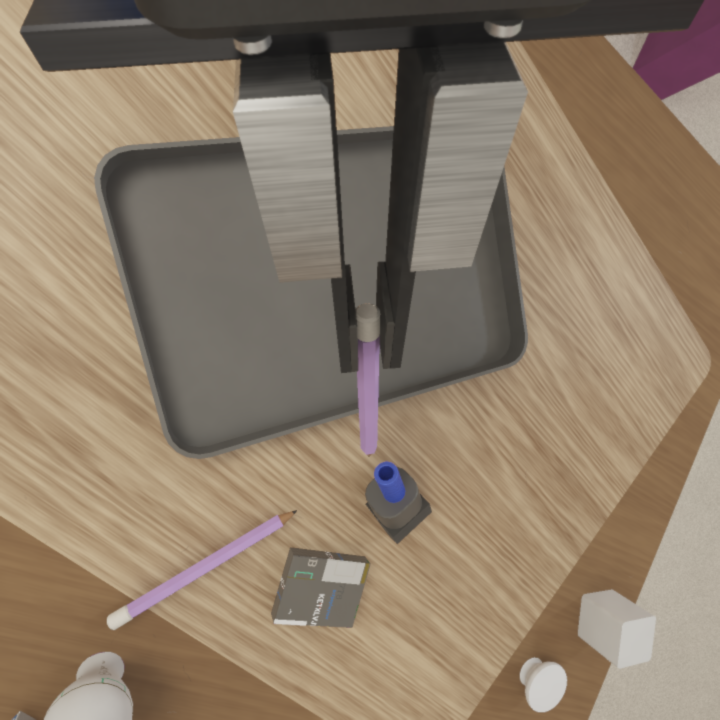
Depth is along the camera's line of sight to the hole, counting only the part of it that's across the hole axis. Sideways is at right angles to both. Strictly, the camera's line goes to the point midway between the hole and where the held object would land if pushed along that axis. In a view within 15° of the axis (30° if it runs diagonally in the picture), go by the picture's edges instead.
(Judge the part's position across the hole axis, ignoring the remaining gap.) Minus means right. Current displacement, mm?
5 mm
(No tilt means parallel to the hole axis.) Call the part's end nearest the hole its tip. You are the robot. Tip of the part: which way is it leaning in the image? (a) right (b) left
b
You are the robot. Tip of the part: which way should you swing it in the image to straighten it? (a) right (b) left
a
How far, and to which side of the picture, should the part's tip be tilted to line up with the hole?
10° to the right
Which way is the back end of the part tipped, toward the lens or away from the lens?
Toward the lens
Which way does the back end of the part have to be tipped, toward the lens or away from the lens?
Away from the lens
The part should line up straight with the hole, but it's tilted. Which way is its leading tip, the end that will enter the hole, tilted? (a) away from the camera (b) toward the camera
a
